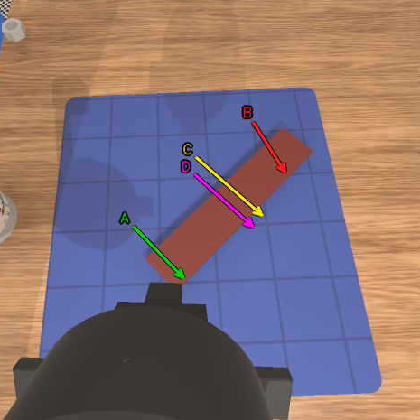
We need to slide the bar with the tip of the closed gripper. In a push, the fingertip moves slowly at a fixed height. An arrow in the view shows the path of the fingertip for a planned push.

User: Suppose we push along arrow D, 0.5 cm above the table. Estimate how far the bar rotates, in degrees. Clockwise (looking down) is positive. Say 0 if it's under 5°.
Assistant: -30
